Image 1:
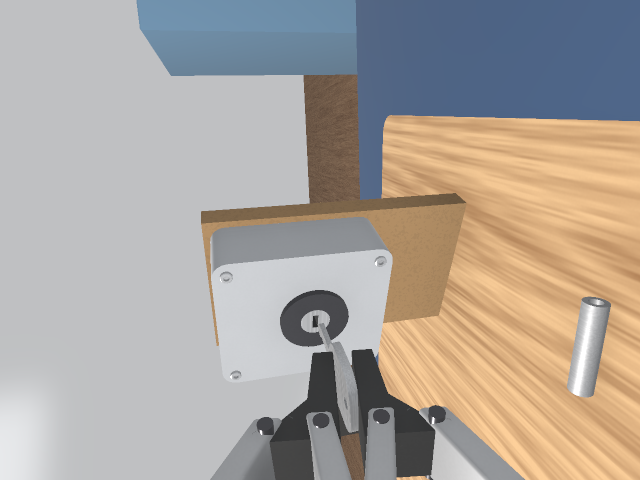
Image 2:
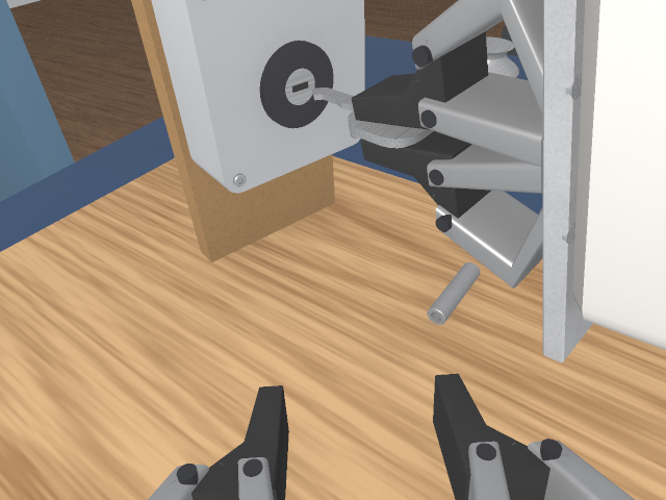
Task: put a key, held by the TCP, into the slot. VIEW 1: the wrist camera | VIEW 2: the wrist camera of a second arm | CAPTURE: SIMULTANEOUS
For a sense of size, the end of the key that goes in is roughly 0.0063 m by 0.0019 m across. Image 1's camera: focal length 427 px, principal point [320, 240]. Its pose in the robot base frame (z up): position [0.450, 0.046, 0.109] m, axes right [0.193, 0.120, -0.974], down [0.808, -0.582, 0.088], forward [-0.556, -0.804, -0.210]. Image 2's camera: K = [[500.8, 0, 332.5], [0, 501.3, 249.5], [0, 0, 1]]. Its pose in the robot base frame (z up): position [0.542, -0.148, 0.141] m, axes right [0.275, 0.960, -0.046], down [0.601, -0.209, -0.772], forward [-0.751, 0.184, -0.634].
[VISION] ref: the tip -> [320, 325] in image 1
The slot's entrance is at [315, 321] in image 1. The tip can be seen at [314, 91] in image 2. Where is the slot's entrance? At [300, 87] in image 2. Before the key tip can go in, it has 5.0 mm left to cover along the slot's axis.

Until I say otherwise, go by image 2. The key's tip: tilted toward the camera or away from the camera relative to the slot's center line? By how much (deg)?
toward, 6.8 deg

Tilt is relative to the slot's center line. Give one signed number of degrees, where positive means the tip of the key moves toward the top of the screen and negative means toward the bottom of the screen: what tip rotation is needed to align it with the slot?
4.9

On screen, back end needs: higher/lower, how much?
Lower, 4.9°

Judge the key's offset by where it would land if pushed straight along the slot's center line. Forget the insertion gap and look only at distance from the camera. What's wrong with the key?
Too far from the camera.

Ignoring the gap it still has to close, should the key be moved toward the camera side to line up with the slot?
Yes
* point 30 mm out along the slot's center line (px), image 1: [333, 379]
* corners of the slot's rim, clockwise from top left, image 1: [312, 315], [318, 315], [317, 327], [312, 327]
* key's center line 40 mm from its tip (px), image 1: [348, 398]
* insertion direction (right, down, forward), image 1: [-0.22, -0.53, 0.82]
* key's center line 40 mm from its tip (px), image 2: [411, 123]
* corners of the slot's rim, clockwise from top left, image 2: [292, 86], [308, 81], [308, 87], [292, 93]
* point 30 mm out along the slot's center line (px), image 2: [357, 114]
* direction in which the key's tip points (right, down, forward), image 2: [-0.73, -0.41, 0.55]
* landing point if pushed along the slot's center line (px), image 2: [305, 87]
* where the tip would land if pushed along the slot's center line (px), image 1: [317, 317]

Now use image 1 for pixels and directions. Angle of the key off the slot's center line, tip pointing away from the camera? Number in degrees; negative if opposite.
8.1

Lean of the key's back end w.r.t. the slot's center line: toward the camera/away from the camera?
toward
